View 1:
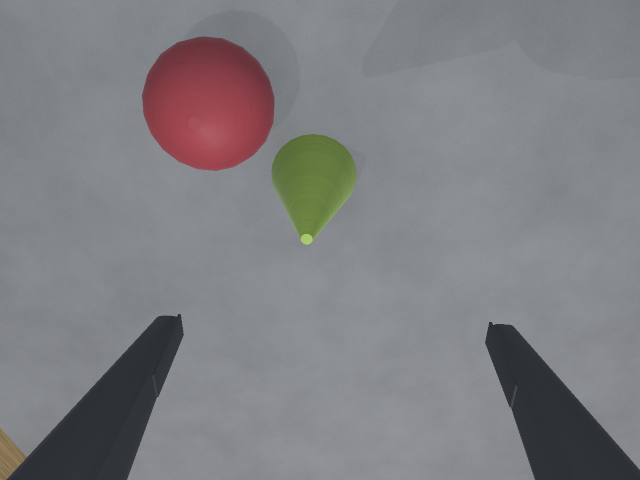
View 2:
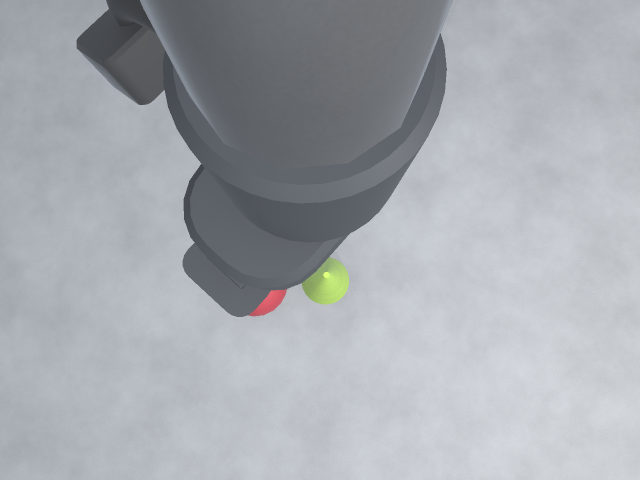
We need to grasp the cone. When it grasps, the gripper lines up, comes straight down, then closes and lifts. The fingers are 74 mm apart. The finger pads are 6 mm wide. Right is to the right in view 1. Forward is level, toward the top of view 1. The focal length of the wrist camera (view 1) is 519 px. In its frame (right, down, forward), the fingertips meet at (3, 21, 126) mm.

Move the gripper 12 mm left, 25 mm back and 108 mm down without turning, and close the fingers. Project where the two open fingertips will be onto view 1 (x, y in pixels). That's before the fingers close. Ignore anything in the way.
(225, 218) and (390, 222)

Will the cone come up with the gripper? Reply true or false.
true
